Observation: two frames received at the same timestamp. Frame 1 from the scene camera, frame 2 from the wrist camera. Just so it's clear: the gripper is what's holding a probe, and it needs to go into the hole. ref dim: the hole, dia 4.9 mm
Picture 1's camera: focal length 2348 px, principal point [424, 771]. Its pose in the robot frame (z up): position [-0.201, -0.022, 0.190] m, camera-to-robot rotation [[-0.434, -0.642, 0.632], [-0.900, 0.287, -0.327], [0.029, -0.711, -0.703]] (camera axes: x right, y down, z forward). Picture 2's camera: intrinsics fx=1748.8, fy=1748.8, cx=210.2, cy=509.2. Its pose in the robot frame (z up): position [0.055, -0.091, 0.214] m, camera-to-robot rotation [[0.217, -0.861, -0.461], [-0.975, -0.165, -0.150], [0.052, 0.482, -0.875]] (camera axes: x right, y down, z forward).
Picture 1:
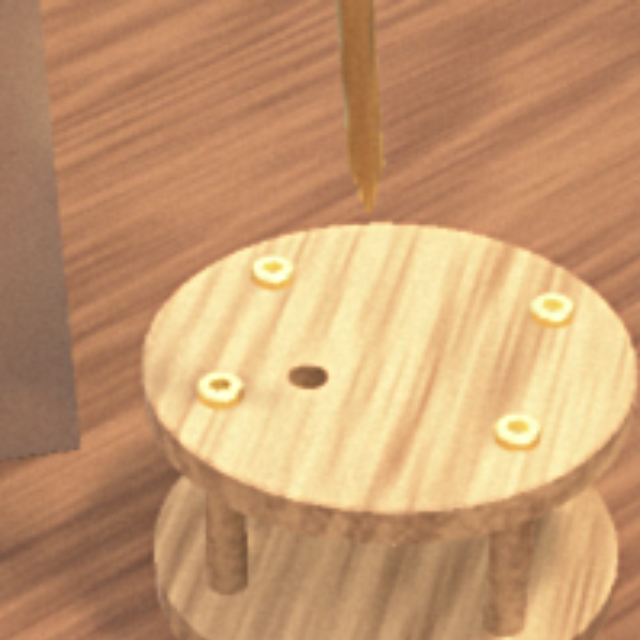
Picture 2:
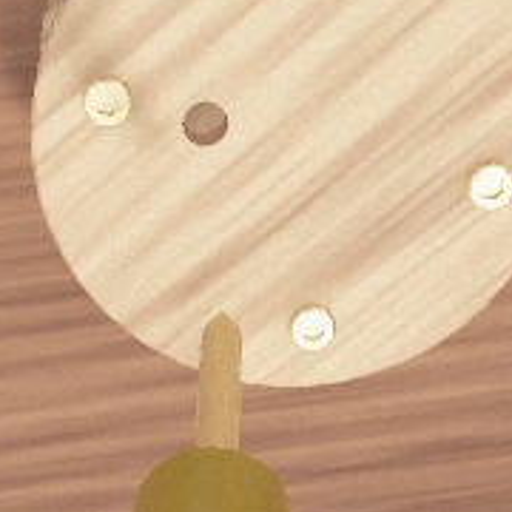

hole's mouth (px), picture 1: [308, 376]
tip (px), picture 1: [369, 211]
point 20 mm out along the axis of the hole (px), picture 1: [306, 224]
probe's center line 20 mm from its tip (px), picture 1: [357, 37]
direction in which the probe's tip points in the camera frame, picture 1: [0.04, 0.68, 0.73]
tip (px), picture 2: [223, 314]
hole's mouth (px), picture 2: [205, 124]
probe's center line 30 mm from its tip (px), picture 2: [215, 452]
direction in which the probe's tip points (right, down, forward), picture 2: [0.03, -0.47, 0.88]
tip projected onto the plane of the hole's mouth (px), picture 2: [208, 219]
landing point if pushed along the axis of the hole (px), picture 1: [366, 420]
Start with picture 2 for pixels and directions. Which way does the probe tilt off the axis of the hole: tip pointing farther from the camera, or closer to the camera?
farther
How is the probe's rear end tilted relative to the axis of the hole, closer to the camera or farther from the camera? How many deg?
closer, 2 degrees
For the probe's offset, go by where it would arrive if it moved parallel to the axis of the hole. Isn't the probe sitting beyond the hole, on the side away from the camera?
Yes
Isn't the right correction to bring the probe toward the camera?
Yes
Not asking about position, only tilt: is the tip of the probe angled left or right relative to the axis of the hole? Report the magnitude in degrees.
right, 4 degrees
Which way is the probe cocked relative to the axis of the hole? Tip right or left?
right
